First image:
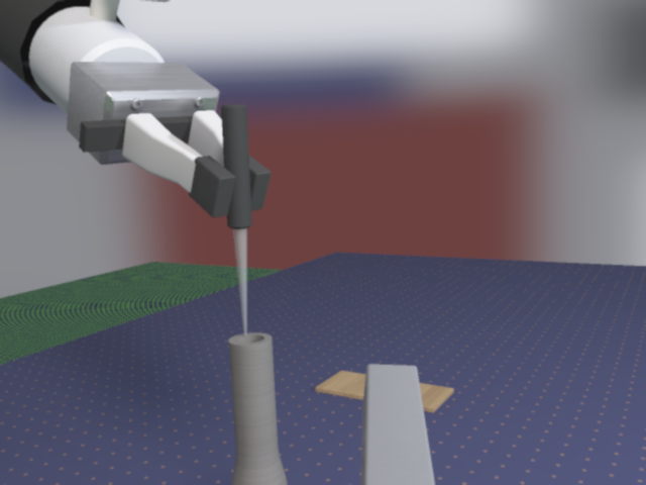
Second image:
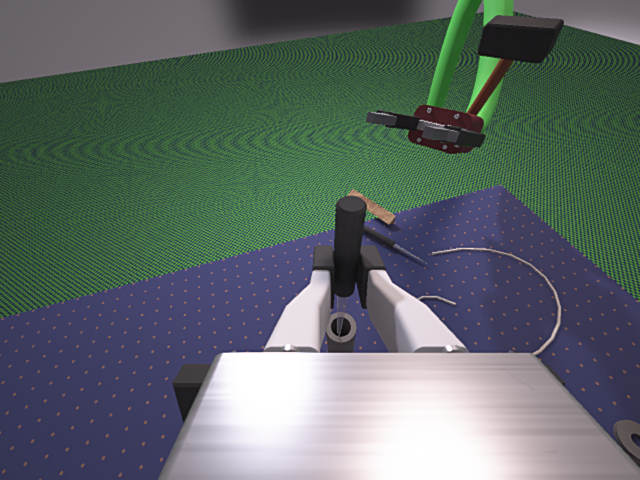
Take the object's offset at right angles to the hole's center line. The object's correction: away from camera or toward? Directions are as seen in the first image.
Toward the camera.

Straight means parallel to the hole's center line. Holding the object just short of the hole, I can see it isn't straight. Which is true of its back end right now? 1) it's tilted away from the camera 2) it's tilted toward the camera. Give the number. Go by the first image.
2

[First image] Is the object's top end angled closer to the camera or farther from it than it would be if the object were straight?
It's angled closer to the camera.

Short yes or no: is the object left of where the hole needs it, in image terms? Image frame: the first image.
Yes

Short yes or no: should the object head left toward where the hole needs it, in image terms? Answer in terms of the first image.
No
